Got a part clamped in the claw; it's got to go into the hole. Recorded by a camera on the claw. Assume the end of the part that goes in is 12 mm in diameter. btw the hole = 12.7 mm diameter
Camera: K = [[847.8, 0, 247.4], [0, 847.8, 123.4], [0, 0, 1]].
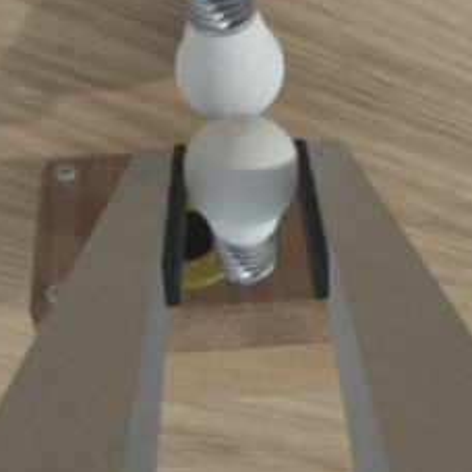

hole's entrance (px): (186, 235)
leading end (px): (245, 258)
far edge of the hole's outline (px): (187, 209)
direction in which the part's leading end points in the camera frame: [0.03, 0.72, 0.70]
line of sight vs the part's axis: 37°
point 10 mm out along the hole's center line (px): (185, 204)
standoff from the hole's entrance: 0.2 cm
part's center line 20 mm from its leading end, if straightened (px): (250, 193)
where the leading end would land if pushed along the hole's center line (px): (244, 265)
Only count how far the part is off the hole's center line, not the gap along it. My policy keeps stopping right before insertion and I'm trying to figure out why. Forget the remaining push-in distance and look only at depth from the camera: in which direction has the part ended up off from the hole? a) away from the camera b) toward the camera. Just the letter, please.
b
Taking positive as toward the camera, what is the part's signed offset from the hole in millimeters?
+7 mm
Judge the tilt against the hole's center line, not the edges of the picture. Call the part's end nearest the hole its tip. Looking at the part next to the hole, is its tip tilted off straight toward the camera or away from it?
Its tip is tilted off toward the camera.
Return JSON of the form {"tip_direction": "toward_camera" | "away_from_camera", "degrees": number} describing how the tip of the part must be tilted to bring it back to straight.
{"tip_direction": "away_from_camera", "degrees": 3}
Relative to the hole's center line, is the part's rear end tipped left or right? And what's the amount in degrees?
4° left
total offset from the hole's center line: 1.4 cm
